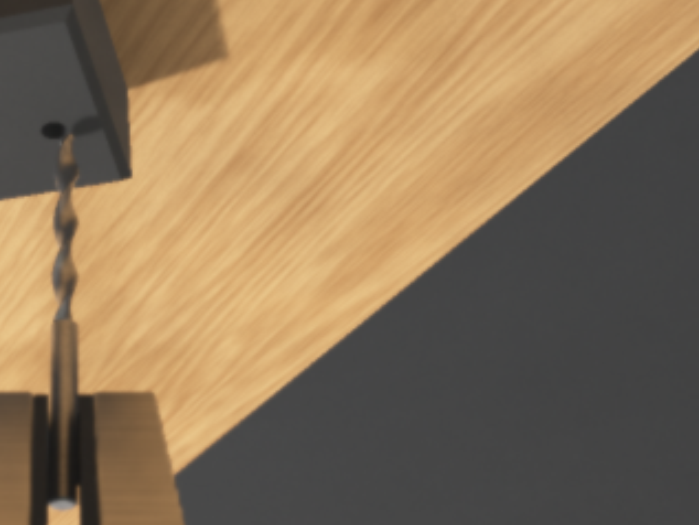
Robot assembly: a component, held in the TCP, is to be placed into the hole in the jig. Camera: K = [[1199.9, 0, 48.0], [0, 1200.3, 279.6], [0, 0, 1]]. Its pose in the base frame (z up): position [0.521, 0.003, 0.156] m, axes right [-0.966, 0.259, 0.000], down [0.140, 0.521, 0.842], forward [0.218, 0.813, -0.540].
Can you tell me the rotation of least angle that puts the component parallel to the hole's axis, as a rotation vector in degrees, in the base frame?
[-1, -1, 0]

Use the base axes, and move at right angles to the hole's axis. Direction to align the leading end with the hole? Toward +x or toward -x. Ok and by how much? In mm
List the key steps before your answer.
Move to the right ≈ -2.3 mm, along [-0.97, 0.25, 0.00]
Move further from the camera ≈ -0.4 mm, along [0.25, 0.97, 0.00]
x: -2.3 × -0.97 + -0.4 × 0.25 = 2.1 mm
=> +x, 2.1 mm

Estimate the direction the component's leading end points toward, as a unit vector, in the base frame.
[-0.01, 0.02, -1.00]

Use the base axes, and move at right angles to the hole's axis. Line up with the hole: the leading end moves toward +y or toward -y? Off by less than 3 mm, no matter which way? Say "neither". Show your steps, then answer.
Move to the right ≈ -2.3 mm, along [-0.97, 0.25, 0.00]
Move further from the camera ≈ -0.4 mm, along [0.25, 0.97, 0.00]
y: -2.3 × 0.25 + -0.4 × 0.97 = -1.0 mm
=> neither

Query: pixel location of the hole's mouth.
[54, 130]

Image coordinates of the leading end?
[67, 142]

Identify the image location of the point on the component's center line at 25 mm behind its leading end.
[65, 259]

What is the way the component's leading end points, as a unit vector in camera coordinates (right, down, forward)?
[0.02, -0.83, 0.55]

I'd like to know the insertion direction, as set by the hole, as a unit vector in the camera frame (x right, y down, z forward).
[0.00, -0.84, 0.54]

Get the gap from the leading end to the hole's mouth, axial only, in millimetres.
2.2 mm

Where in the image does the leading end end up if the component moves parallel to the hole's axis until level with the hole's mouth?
[66, 132]
